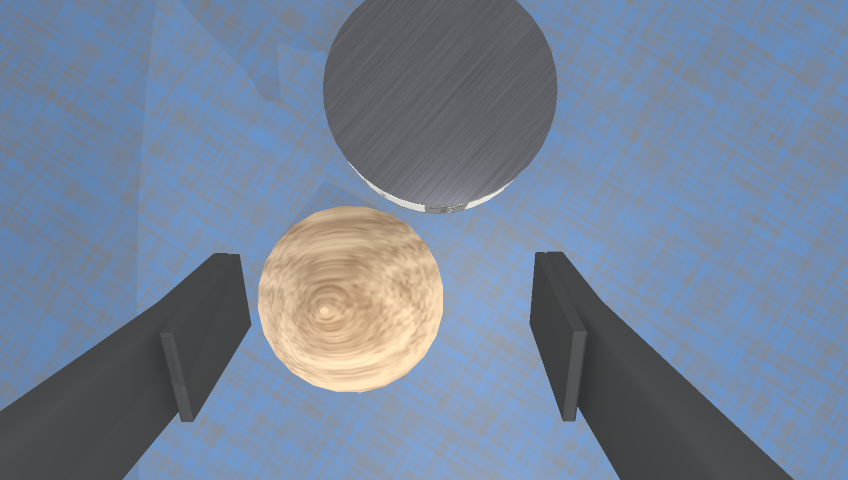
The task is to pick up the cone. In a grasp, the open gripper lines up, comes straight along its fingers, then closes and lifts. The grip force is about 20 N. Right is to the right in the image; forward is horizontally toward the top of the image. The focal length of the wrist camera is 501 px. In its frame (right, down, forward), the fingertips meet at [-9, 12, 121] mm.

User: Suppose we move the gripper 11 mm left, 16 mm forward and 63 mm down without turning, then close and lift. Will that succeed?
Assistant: No.
